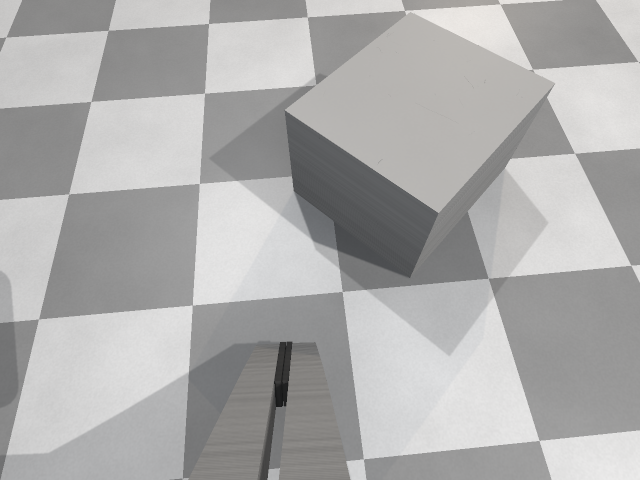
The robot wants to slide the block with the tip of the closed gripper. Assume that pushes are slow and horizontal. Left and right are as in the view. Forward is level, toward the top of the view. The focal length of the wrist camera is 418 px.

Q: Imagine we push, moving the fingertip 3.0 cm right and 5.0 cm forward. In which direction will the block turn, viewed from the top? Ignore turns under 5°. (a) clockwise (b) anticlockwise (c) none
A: c

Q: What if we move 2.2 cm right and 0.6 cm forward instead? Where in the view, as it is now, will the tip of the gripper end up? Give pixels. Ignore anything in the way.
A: (360, 331)

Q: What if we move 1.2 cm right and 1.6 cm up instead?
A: (325, 337)

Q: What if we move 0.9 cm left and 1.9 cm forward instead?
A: (261, 293)
